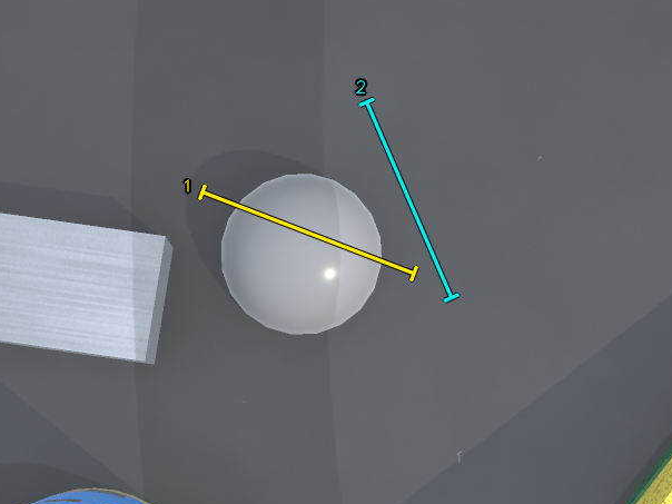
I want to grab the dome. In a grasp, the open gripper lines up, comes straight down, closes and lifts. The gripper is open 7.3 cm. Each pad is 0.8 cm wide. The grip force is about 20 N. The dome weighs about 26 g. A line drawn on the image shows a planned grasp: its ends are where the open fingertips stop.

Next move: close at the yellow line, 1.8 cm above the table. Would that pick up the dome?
No
